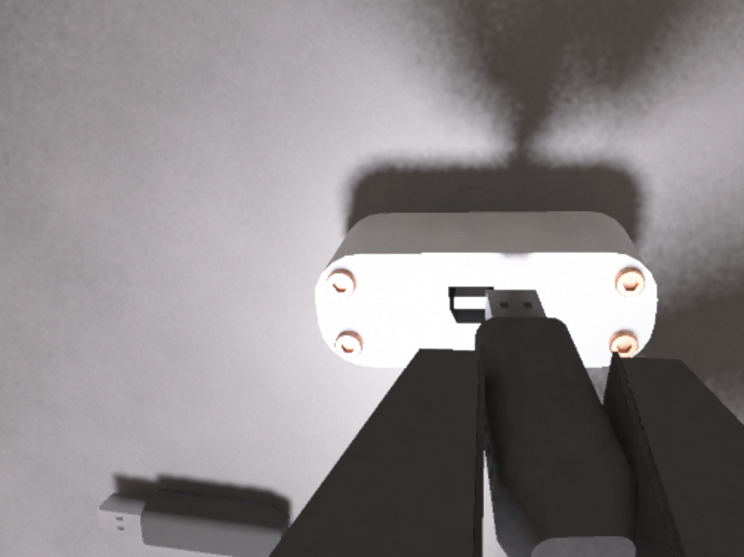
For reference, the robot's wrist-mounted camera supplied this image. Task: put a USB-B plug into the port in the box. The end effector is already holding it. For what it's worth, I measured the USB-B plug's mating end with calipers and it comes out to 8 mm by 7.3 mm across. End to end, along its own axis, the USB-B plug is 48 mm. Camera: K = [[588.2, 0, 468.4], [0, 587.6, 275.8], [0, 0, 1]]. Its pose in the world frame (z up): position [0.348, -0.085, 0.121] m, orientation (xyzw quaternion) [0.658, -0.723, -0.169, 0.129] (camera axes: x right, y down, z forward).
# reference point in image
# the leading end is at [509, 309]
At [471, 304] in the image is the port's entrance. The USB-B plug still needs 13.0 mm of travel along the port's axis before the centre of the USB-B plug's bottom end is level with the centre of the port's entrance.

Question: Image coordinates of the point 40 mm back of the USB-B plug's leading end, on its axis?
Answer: [561, 494]
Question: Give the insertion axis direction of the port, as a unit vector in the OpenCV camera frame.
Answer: [0.04, -0.41, 0.91]
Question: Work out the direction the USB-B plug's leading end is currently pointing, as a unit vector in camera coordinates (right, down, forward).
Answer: [-0.06, -0.41, 0.91]
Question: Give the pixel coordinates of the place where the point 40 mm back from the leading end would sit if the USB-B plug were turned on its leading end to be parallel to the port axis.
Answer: [520, 497]
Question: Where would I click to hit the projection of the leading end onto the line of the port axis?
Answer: [469, 341]
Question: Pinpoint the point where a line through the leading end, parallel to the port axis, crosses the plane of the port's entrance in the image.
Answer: [507, 276]
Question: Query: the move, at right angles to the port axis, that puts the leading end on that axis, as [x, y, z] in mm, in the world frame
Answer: [-5.3, 7.1, 0.0]
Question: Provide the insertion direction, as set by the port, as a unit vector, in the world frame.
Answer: [0.00, 0.00, -1.00]
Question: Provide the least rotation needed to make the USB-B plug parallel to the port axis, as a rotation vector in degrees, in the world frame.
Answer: [-6, 0, 0]
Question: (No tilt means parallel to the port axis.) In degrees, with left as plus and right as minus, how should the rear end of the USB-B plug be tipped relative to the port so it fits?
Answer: +6°
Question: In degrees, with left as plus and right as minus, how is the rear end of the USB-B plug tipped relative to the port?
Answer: -6°
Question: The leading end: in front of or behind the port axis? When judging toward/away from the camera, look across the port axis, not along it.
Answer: In front
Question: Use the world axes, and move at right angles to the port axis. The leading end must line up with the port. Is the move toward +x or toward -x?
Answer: -x
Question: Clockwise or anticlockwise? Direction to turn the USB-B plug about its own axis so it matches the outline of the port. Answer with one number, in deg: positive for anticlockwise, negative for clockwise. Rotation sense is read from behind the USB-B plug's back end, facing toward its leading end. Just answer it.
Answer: 3
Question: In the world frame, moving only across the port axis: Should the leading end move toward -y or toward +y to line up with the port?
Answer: +y
